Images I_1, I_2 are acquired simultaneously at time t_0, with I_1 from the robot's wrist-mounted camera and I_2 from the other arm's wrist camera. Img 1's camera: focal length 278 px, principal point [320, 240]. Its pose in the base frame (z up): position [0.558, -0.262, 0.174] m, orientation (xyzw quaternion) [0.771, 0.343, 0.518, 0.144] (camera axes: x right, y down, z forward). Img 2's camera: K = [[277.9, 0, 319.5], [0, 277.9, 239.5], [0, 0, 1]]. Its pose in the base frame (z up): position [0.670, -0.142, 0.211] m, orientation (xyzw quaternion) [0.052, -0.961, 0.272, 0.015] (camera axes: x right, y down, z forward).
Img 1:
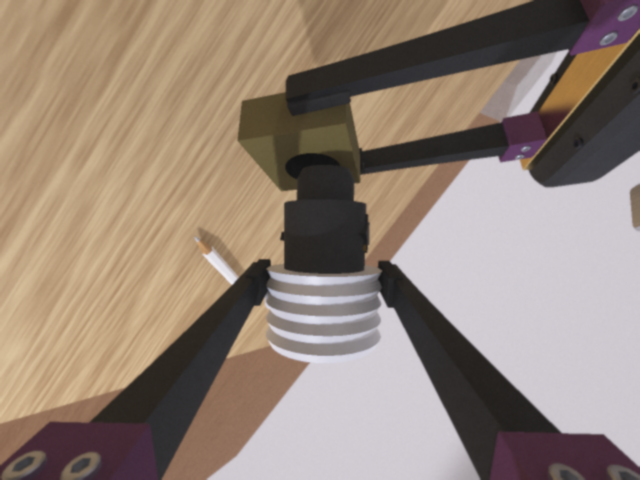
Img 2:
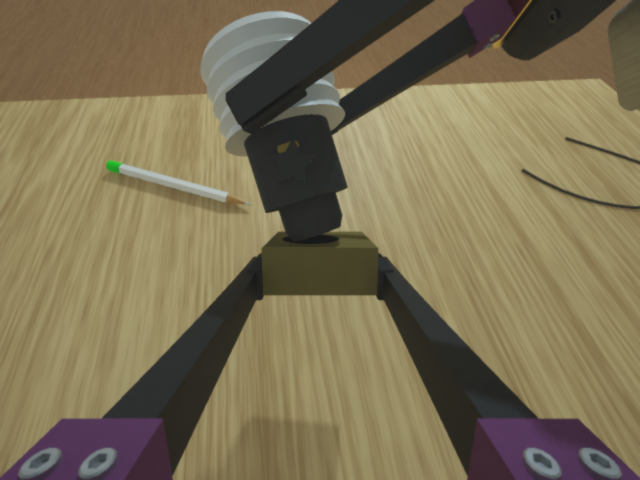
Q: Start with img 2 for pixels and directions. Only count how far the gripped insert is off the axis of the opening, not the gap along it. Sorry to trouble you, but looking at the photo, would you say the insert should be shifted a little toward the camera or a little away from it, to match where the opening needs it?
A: away
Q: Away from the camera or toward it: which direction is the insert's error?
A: Toward the camera.
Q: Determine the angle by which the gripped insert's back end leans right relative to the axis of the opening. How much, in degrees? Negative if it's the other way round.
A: -17
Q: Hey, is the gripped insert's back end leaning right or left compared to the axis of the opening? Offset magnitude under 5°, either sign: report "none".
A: Left
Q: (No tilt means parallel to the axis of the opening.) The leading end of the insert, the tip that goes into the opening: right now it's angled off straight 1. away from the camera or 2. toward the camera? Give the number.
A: 2
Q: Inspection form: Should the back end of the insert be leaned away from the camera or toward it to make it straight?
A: The back end should be leaned 5° toward the camera.
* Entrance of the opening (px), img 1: [313, 169]
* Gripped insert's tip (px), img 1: [325, 170]
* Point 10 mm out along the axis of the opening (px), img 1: [312, 186]
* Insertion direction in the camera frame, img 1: [0.02, -0.96, 0.28]
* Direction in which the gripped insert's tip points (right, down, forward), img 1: [0.02, -1.00, -0.02]
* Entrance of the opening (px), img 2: [310, 238]
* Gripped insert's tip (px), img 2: [317, 233]
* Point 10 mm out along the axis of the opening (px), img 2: [310, 219]
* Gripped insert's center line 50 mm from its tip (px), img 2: [285, 133]
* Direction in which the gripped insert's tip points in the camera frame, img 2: [0.29, 0.95, 0.09]
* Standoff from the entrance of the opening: 3.8 mm
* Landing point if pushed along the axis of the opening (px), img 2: [317, 241]
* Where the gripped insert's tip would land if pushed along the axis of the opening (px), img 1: [325, 164]
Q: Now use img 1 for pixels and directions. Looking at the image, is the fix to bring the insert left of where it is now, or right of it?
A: The fix is to bring it left.
